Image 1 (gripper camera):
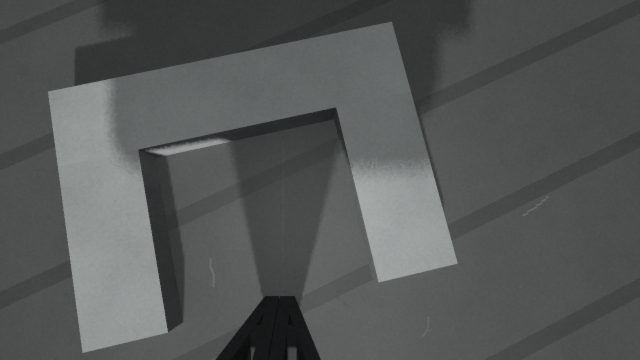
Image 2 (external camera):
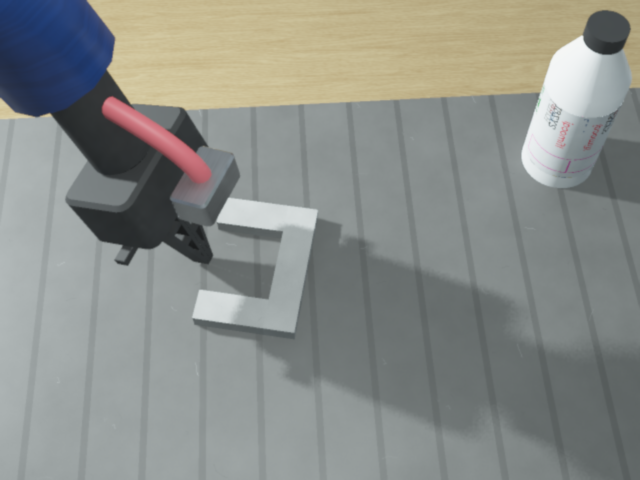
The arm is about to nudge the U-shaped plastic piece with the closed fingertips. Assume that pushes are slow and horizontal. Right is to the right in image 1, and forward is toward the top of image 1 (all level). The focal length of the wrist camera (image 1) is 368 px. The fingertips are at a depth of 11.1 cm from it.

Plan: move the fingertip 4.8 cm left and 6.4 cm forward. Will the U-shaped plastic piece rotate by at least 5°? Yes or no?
Yes

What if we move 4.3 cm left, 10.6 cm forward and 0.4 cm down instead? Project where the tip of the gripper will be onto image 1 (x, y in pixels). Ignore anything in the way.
(164, 1)
